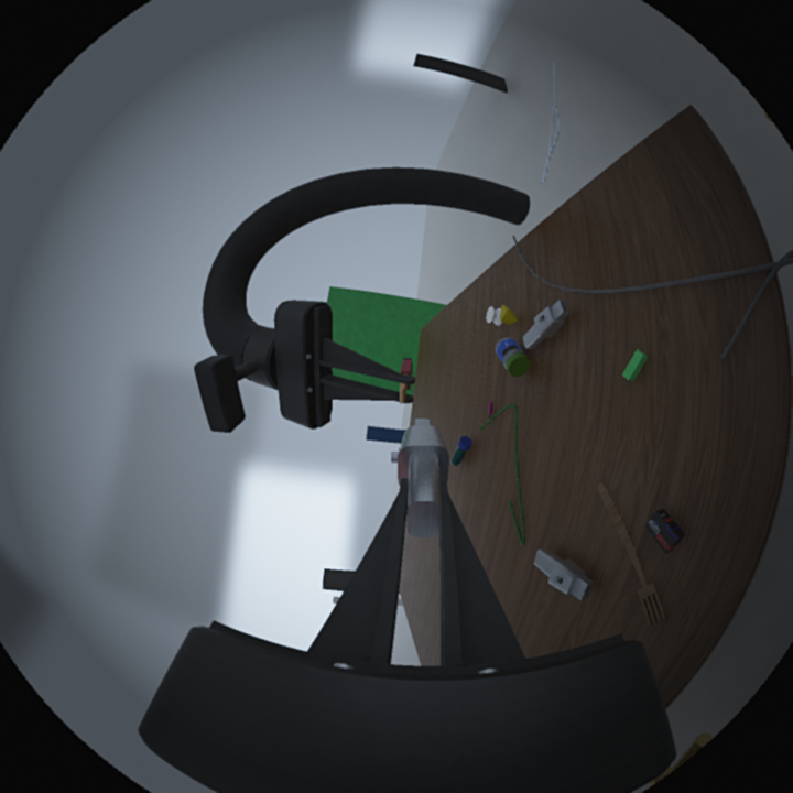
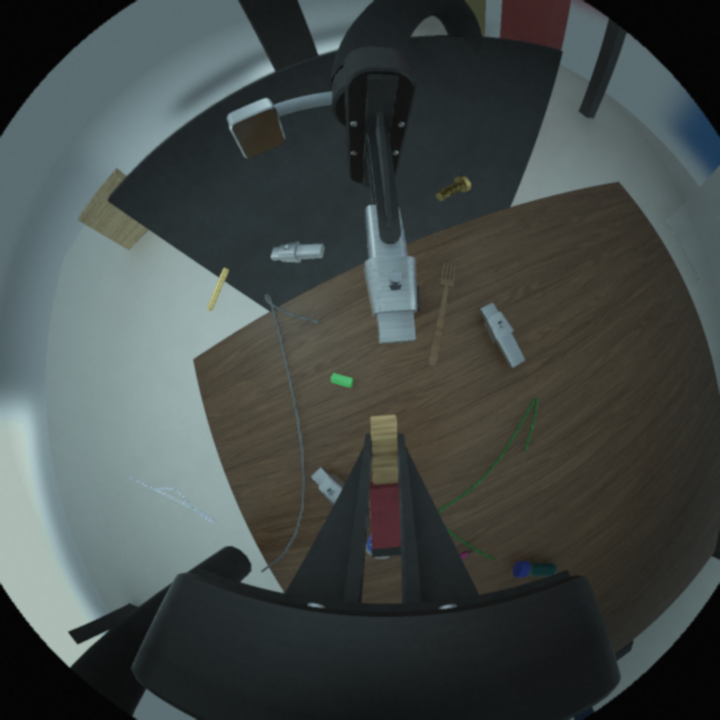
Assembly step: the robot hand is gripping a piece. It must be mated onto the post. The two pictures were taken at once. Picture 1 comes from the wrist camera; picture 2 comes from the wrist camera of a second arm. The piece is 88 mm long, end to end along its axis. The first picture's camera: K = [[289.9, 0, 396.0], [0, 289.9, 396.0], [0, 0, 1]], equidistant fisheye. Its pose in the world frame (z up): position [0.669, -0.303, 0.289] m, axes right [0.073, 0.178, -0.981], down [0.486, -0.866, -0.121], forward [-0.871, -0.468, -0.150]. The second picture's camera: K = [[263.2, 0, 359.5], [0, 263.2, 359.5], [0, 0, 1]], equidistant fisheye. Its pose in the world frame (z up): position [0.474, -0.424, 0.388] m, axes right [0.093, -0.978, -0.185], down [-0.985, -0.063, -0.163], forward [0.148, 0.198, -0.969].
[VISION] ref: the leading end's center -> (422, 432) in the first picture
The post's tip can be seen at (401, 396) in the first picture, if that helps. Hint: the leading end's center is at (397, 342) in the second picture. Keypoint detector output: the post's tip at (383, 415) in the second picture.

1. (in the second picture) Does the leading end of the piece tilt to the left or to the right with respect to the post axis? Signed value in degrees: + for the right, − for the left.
2
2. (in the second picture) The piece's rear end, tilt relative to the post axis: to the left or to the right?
Left
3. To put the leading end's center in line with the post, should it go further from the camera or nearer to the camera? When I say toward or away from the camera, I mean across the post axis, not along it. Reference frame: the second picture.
Nearer
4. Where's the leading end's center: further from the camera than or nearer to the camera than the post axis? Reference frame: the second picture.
Further
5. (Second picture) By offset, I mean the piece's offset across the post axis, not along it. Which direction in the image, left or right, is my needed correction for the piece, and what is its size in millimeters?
Left, 9.5 mm
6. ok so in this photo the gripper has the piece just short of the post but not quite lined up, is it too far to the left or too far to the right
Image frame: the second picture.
too far to the right
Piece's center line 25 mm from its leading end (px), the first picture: (422, 449)
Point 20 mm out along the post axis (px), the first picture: (399, 405)
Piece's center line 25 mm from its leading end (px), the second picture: (393, 300)
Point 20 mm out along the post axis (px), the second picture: (381, 378)
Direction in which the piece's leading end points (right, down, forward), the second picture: [0.08, 1.00, -0.01]
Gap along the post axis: 38.9 mm
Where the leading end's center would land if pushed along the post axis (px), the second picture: (400, 408)
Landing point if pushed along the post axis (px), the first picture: (422, 409)
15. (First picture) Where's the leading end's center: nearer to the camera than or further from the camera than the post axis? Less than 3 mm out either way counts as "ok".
Further
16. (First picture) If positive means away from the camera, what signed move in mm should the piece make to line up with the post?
-10.0 mm
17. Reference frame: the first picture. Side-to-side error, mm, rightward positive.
17.9 mm
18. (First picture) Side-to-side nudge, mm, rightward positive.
-17.9 mm
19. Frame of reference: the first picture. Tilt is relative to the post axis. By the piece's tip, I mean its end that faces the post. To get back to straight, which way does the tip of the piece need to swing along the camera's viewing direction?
Toward the camera
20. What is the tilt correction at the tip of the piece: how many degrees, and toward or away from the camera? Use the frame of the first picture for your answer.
2° toward the camera
